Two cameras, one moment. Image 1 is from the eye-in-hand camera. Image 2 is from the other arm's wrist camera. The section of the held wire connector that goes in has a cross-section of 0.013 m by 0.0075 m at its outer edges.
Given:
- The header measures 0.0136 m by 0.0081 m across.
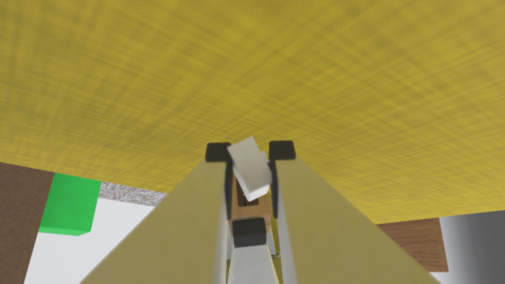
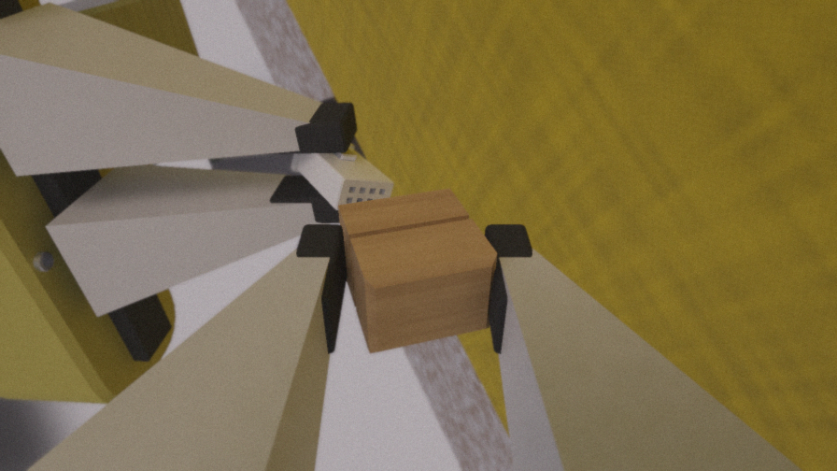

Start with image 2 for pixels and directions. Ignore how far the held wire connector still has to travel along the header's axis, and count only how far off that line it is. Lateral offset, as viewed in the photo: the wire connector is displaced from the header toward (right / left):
Left
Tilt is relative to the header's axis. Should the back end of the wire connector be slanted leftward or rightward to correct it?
It should be slanted rightward.
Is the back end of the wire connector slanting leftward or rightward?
It slants leftward.
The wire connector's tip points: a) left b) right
b
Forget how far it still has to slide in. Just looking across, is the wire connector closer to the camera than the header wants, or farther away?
closer
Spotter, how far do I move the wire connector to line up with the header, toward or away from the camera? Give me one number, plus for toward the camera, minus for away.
-1.9 mm
